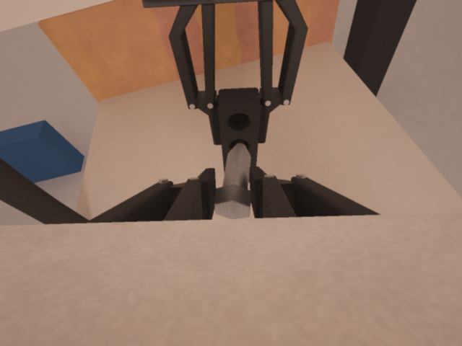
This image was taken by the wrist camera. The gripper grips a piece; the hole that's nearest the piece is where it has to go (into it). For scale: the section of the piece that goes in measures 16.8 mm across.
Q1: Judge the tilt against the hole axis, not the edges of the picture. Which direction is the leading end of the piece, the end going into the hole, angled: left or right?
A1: right
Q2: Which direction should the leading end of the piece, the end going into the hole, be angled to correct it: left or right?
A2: left
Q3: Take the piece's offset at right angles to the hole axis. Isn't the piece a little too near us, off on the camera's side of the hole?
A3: Yes
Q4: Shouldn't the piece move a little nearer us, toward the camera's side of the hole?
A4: No
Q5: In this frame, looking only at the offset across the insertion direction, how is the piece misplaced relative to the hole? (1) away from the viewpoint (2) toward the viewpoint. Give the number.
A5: 2
